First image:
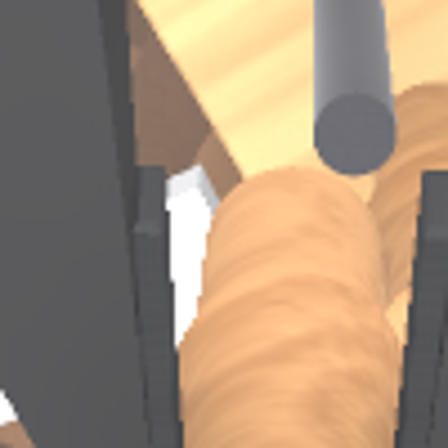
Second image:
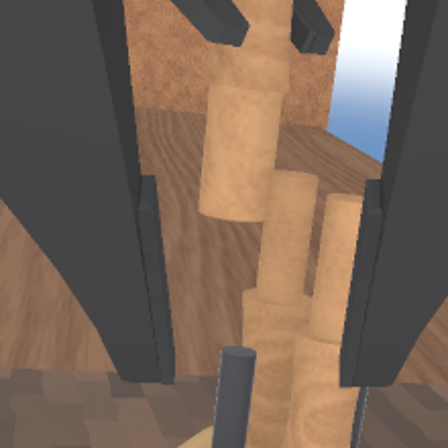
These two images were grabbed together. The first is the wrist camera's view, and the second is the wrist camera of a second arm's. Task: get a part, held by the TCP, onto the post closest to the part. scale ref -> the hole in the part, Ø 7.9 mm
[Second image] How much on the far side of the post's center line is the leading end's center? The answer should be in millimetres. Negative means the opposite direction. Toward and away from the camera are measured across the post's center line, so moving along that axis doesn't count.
-3.2
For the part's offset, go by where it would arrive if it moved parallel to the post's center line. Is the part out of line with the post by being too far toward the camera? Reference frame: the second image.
Yes
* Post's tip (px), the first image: [355, 135]
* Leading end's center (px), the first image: [292, 252]
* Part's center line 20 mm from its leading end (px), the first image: [290, 360]
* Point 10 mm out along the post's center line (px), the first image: [357, 174]
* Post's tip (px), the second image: [239, 351]
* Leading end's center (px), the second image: [233, 215]
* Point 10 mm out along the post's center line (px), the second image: [244, 304]
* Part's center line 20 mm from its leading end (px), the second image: [244, 107]
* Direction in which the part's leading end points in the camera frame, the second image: [-0.11, 0.91, 0.41]
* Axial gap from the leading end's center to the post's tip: 28.1 mm
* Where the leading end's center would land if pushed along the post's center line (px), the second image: [218, 353]
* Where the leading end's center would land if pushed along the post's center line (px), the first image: [294, 133]
